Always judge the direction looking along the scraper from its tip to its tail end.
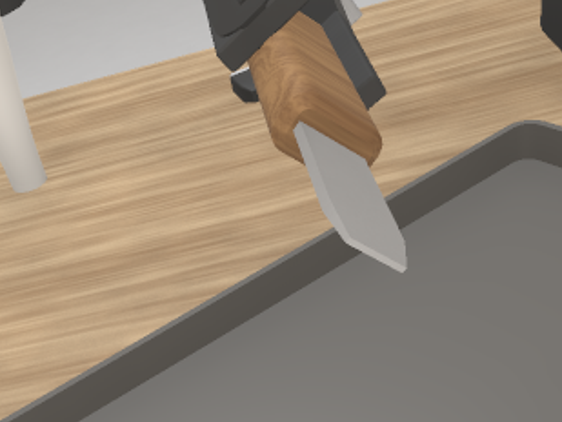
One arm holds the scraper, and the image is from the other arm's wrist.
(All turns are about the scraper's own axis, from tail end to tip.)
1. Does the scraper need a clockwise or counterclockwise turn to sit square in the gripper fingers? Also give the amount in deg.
16° clockwise

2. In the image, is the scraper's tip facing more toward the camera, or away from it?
toward
